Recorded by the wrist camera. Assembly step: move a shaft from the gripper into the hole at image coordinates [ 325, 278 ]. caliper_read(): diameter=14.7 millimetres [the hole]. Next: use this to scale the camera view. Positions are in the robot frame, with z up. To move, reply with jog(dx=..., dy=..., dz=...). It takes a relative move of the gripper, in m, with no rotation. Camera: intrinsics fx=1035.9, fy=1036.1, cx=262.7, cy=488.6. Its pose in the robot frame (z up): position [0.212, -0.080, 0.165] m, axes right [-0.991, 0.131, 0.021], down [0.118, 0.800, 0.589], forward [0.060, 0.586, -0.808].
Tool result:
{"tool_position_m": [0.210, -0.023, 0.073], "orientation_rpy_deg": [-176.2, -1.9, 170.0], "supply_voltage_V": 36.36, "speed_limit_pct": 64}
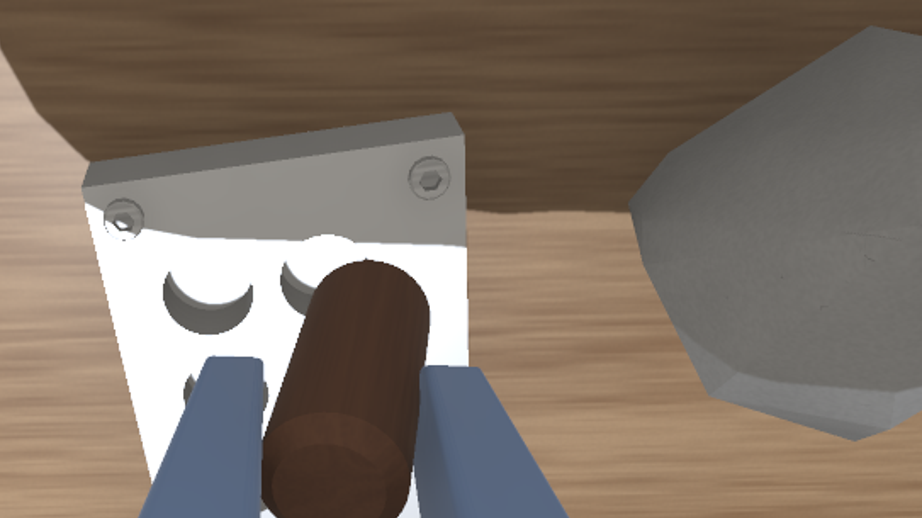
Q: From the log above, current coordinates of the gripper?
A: [0.210, -0.023, 0.073]

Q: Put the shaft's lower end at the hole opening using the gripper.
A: jog(dx=0.004, dy=0.014, dz=-0.041)
